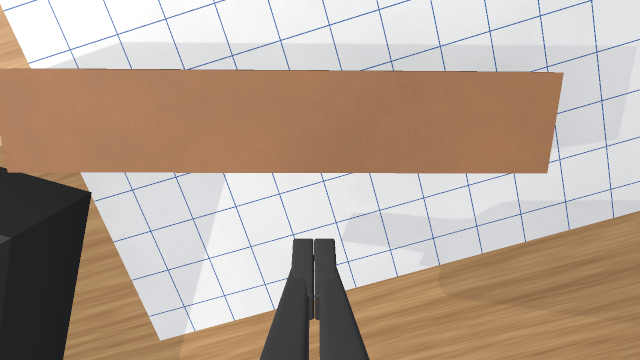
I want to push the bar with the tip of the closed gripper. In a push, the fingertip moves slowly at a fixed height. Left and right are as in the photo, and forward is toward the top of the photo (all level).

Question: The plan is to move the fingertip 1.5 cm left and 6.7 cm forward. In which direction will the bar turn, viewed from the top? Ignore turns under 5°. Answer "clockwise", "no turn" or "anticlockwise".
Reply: no turn
